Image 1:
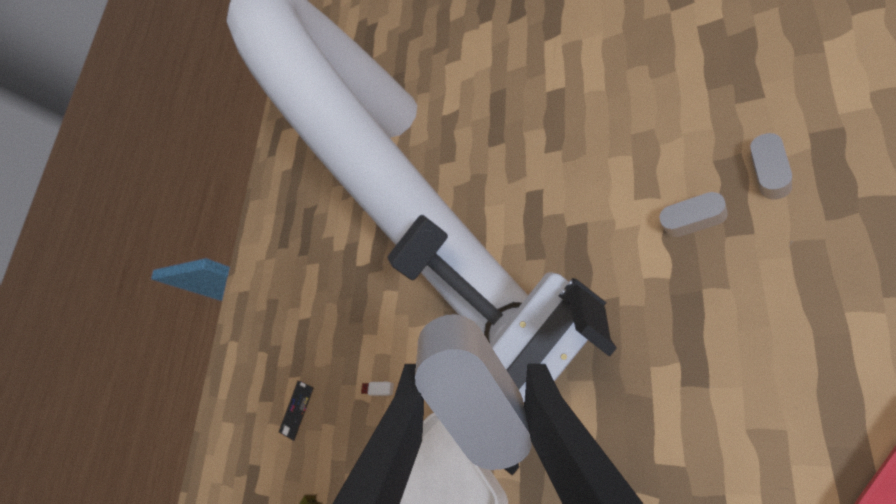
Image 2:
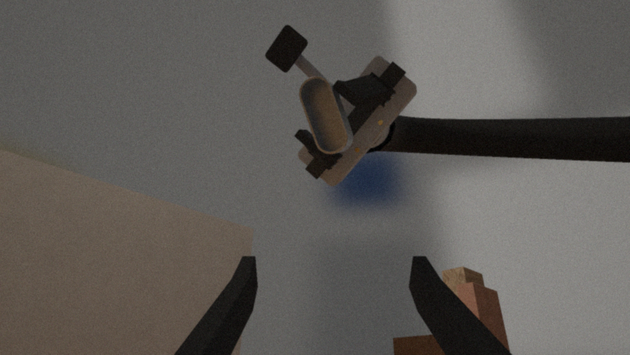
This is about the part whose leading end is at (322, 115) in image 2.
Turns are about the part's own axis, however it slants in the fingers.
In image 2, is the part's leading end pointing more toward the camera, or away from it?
toward

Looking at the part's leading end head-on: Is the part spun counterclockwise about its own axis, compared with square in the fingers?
no

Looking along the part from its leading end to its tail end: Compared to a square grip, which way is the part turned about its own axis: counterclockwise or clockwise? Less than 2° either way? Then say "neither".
clockwise
